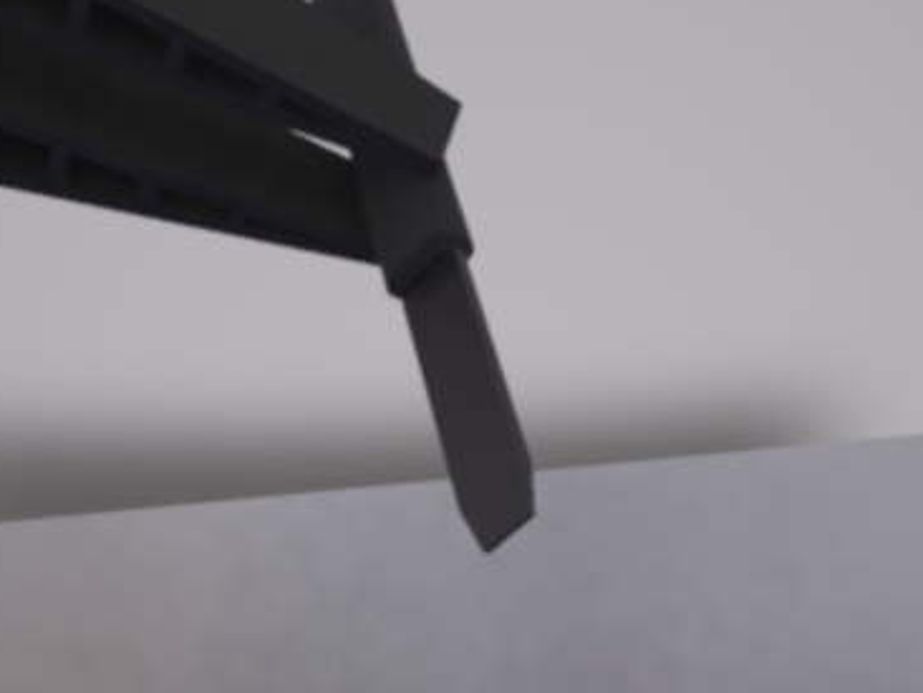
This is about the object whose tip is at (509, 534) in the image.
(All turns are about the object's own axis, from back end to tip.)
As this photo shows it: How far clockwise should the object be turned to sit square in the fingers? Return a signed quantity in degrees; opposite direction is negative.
-19.9
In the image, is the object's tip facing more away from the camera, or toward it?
toward
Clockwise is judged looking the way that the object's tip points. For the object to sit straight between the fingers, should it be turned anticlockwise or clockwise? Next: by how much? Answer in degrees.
clockwise, 19.9°
